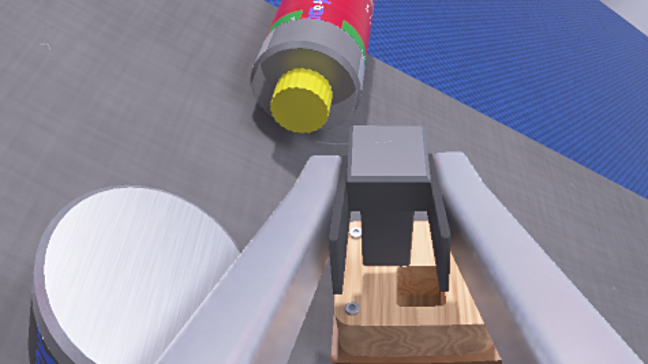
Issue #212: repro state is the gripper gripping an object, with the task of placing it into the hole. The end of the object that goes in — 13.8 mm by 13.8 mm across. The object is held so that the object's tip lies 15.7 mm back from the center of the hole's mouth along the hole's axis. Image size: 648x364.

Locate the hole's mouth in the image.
(420, 285)
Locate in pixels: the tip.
(385, 246)
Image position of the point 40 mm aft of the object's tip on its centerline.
(388, 149)
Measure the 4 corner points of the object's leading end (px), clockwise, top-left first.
(362, 228), (408, 228), (410, 266), (362, 266)
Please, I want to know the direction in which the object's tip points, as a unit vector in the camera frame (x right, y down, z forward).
[-0.04, 0.79, 0.61]
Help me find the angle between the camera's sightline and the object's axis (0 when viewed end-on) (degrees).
36 deg
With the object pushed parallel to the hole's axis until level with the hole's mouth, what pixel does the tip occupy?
(386, 275)
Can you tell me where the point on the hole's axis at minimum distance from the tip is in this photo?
(422, 257)
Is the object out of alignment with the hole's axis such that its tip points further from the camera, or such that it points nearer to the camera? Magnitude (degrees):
0 deg
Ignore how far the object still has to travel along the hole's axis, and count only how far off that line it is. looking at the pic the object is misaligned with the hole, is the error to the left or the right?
to the left
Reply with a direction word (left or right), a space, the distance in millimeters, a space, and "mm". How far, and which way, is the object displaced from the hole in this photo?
left 11 mm
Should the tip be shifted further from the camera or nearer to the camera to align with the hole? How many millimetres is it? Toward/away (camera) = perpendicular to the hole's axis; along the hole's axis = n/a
Nearer, 4 mm
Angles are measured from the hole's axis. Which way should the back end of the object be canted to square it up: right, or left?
It should be canted left.
